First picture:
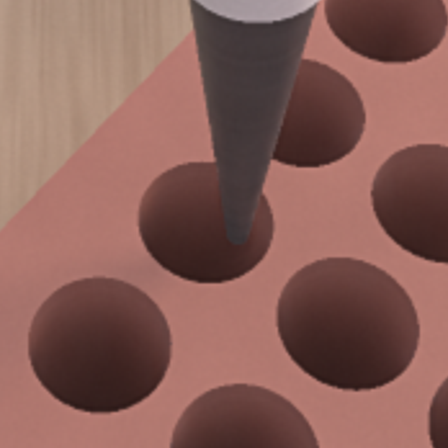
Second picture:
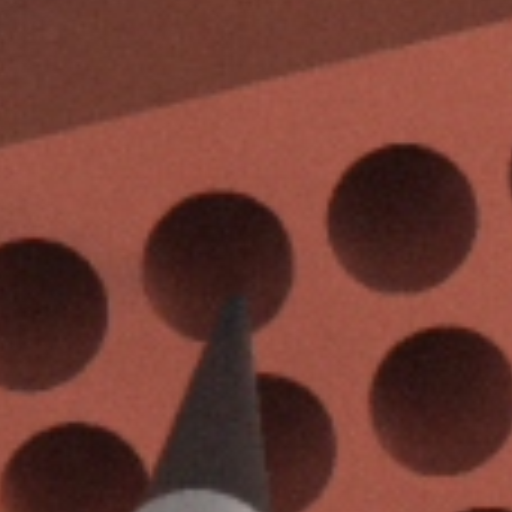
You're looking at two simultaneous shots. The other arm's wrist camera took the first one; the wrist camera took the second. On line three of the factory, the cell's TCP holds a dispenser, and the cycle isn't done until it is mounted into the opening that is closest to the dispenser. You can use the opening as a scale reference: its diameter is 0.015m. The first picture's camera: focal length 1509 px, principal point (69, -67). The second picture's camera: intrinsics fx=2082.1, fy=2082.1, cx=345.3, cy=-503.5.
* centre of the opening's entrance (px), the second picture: (217, 266)
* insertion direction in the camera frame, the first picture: [-0.01, 0.63, 0.77]
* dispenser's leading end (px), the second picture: (234, 302)
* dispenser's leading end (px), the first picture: (237, 234)
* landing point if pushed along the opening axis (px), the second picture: (234, 301)
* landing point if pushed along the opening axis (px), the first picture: (237, 235)
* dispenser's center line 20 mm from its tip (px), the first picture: (243, 145)
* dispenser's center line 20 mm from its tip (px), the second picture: (222, 391)
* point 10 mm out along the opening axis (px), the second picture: (220, 307)
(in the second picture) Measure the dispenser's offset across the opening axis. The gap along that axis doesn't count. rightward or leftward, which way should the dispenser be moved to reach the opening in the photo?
leftward
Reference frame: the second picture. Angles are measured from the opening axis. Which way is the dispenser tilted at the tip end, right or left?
Right
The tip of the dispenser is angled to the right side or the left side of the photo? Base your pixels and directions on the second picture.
It is angled to the right side.
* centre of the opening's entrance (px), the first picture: (205, 220)
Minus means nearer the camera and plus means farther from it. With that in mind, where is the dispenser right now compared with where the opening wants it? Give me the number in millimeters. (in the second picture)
+3.6 mm
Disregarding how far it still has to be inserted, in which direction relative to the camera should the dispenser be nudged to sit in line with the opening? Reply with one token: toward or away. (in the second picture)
toward
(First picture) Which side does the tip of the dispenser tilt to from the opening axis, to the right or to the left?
right
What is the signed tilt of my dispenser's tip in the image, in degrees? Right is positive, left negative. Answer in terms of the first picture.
3°
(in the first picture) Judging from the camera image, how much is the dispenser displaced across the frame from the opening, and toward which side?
3.7 mm toward the right
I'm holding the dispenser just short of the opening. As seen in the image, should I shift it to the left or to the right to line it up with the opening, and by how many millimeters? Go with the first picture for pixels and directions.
To the left, 3.7 mm
